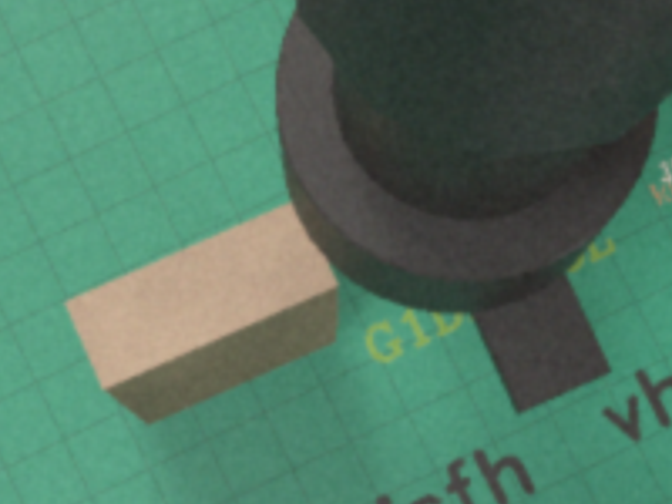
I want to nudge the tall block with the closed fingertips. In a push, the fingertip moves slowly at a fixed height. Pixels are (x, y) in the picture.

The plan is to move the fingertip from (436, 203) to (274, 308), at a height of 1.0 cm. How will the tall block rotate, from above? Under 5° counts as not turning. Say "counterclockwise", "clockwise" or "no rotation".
no rotation
